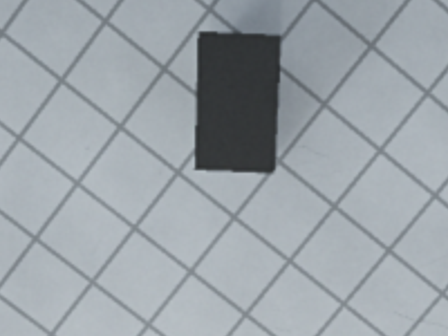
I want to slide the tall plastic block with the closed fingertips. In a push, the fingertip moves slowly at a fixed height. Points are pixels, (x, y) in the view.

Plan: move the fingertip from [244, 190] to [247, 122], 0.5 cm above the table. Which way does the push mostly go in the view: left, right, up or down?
up

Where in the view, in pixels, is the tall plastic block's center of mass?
[242, 103]

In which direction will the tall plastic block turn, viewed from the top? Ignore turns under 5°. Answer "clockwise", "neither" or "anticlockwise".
neither
